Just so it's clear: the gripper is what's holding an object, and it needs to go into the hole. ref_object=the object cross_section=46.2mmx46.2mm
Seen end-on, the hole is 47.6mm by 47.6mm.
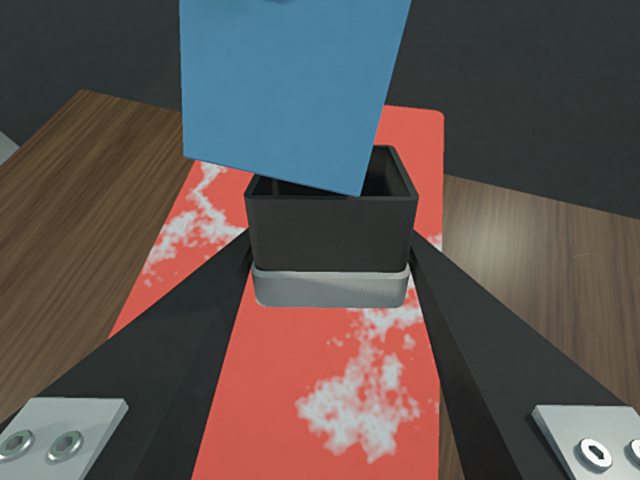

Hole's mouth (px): [331, 166]
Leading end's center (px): [290, 156]
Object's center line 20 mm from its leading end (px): [300, 88]
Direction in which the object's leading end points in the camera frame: [-0.19, 0.85, 0.49]
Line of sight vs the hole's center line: 69.0°
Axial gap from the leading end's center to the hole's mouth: 7.3 mm
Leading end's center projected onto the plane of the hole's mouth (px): [291, 177]
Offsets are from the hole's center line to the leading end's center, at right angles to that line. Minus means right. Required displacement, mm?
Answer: -13.7 mm
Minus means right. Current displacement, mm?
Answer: 13.7 mm
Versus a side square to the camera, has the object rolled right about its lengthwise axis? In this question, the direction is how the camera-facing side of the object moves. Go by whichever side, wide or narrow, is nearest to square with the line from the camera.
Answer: No
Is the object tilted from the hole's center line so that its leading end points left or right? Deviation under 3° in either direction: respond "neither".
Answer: Left
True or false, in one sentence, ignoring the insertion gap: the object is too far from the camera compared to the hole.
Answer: False, it is not too far from the camera.
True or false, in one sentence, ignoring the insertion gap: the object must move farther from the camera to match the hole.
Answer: True, it must move farther from the camera.
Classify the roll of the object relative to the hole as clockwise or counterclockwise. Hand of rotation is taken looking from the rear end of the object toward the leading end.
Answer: Clockwise
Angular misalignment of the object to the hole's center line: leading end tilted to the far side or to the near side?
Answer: Near side
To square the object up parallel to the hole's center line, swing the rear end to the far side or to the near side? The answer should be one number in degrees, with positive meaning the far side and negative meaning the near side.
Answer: -3.5
